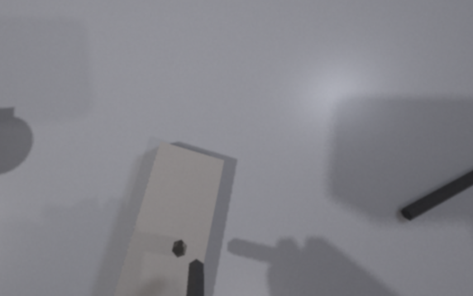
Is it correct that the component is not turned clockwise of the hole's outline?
Yes
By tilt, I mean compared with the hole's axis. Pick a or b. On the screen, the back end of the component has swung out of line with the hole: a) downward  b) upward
a
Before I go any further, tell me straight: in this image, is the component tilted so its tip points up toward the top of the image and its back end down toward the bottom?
Yes
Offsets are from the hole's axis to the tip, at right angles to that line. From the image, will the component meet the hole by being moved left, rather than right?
Yes
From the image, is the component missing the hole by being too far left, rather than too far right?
No
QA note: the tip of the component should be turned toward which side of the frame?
Left
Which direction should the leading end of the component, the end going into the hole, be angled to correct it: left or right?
left
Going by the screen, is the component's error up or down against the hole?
The error is down on the screen.
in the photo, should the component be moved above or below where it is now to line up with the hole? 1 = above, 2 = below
1
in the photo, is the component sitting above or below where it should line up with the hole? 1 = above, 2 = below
2
